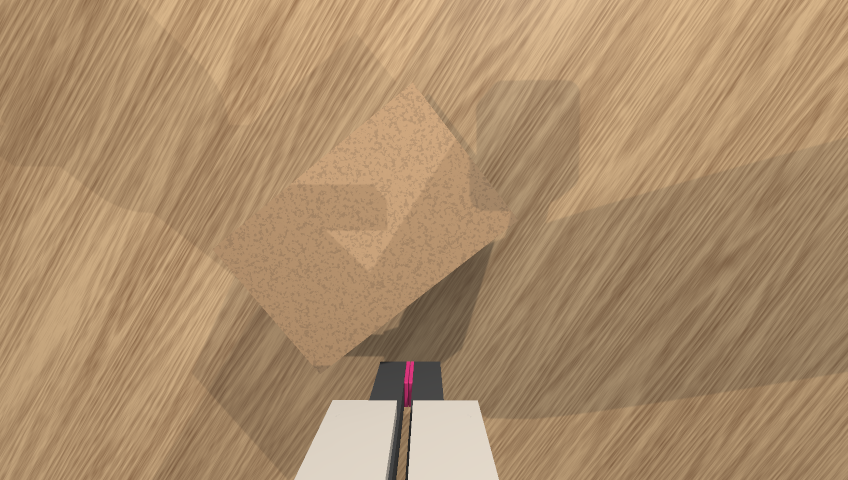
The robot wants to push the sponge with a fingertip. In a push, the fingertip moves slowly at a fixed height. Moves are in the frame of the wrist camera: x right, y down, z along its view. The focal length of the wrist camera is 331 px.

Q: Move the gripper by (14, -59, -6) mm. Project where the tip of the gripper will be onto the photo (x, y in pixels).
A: (440, 242)

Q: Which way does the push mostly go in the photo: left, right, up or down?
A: up

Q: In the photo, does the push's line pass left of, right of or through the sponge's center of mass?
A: Right of it

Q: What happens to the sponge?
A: It slides, and turns counterclockwise by about 15° (seen from above).
